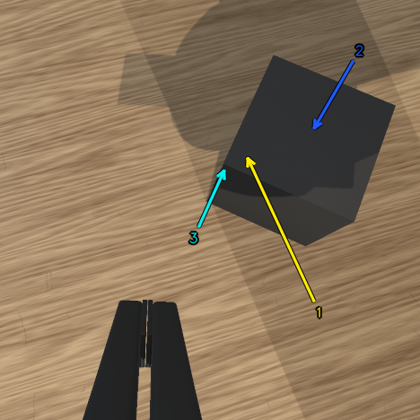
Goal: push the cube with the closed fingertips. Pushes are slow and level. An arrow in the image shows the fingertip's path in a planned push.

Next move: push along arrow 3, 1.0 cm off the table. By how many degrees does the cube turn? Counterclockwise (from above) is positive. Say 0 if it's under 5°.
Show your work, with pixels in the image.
The push goes from [198, 226] to [224, 170].
In the image, it goes mostly up.
The center of mass is at [290, 158]. Projected to the push's height, it's at [279, 172].
The push's line passes left of the center of mass.
Pushing up, left of the center of mass, turns it clockwise.
Answer: -19
